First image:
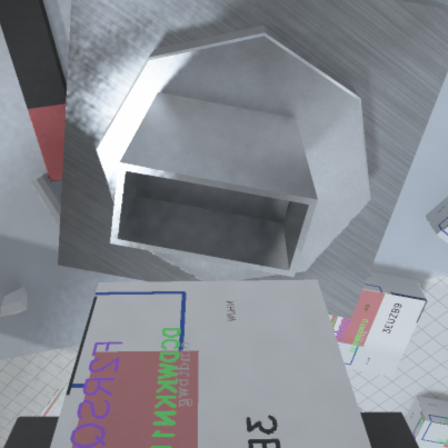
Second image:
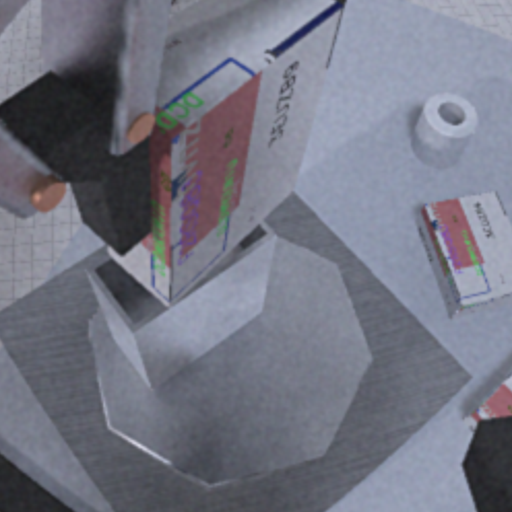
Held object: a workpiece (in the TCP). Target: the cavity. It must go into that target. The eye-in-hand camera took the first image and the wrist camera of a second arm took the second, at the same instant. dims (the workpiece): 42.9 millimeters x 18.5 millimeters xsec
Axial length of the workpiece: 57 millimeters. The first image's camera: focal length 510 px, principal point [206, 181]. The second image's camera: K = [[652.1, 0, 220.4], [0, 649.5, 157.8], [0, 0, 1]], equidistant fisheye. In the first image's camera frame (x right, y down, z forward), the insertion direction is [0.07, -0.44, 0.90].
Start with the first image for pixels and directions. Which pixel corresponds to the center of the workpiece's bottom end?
[208, 316]

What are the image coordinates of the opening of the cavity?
[210, 222]

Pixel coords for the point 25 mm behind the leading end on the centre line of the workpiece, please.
[209, 423]

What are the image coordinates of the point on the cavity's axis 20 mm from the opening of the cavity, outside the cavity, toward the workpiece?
[204, 272]

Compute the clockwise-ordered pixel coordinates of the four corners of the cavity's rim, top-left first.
[125, 170], [309, 204], [289, 270], [117, 239]

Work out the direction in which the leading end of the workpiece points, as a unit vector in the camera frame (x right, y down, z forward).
[-0.01, -0.45, 0.89]

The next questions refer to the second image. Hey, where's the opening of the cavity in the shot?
[181, 252]

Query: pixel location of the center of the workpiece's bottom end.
[205, 222]

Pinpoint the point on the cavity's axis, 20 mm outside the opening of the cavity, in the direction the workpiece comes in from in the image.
[178, 214]

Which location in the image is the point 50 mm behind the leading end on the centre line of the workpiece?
[221, 65]

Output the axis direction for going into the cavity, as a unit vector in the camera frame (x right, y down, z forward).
[-0.01, 0.57, 0.82]

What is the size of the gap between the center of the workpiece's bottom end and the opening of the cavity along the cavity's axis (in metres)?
0.024 m

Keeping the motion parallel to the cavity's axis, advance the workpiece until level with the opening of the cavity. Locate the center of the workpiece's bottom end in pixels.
[206, 267]

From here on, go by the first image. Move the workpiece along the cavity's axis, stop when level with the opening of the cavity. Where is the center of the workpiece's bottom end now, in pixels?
[214, 249]

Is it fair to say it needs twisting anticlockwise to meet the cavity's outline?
No

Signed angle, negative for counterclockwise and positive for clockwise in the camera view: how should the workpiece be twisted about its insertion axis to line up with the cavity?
11°

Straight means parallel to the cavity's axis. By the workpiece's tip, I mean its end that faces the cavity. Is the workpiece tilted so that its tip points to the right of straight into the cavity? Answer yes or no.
no

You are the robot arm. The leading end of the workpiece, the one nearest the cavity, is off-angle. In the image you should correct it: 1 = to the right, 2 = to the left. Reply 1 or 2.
1

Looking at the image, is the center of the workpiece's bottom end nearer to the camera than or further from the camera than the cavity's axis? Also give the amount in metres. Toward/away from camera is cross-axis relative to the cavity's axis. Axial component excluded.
further, 0.008 m

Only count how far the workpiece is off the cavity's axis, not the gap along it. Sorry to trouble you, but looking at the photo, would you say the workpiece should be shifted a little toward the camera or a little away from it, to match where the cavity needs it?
toward

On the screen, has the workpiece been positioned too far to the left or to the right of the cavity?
It has been positioned too far to the right.

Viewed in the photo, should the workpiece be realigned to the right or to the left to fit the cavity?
Left

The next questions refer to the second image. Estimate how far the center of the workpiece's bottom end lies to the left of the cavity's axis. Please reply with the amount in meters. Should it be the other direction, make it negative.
-0.006

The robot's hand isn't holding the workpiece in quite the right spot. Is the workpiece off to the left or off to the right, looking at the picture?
It's off to the right.
